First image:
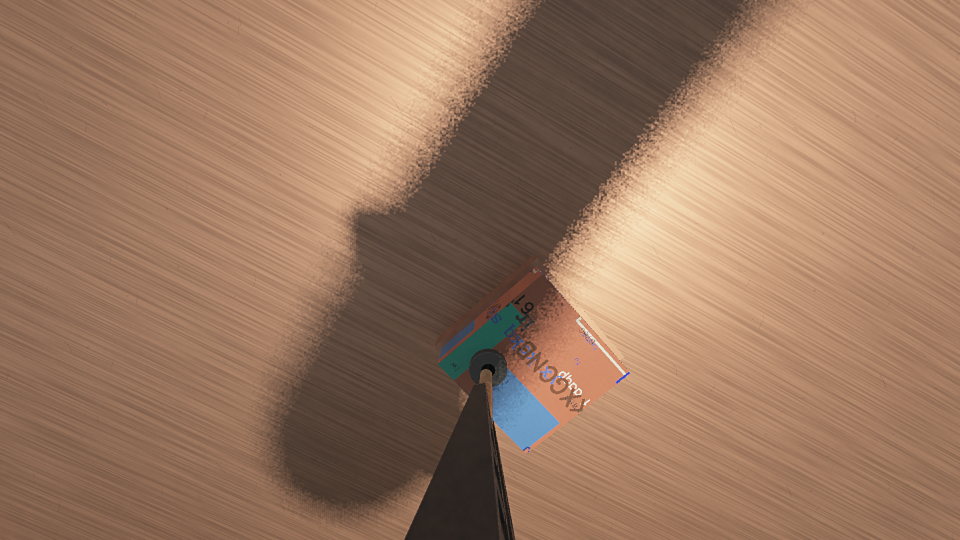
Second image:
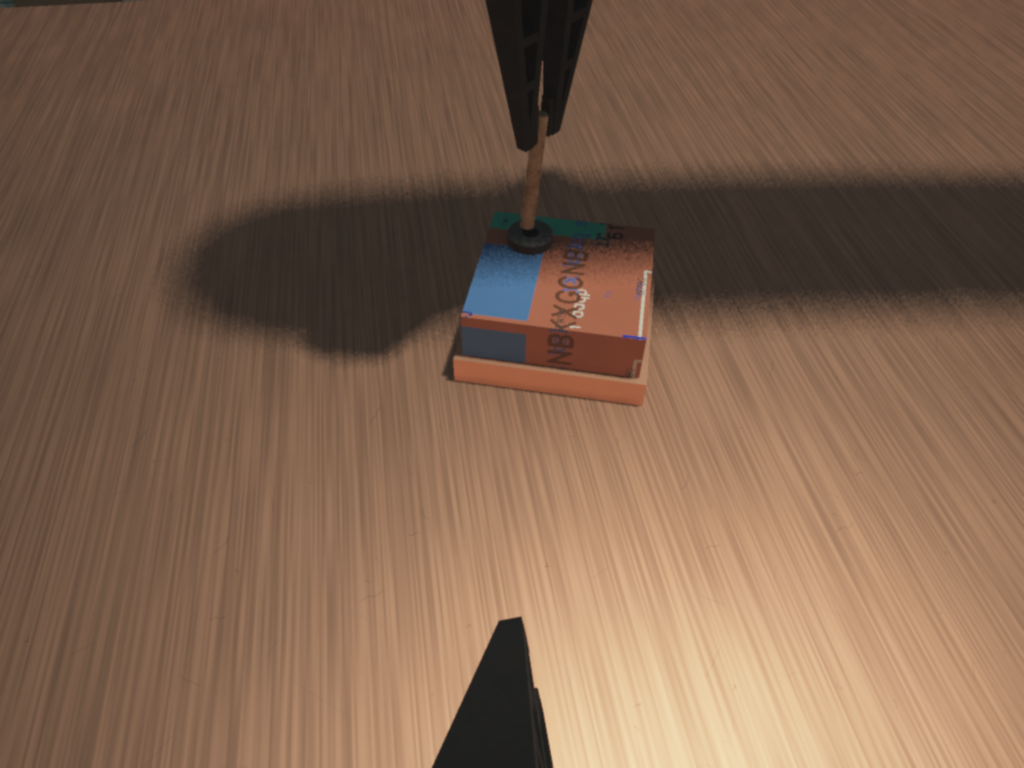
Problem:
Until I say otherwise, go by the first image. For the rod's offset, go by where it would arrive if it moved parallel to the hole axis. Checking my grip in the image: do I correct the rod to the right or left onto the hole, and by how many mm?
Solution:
Right, 1.0 mm
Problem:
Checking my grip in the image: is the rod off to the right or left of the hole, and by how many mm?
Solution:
Left, 1.0 mm
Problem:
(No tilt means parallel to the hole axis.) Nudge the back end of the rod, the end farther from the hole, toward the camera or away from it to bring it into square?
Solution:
Away from it
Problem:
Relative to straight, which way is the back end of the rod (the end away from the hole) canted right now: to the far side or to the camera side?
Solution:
Camera side
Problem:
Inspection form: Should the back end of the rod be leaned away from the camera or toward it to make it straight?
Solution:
The back end should be leaned 7° away from the camera.
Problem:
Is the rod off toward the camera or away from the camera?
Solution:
away from the camera
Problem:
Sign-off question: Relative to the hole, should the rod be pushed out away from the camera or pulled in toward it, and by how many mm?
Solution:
In toward the camera, 1.0 mm
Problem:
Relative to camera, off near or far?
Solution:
Far
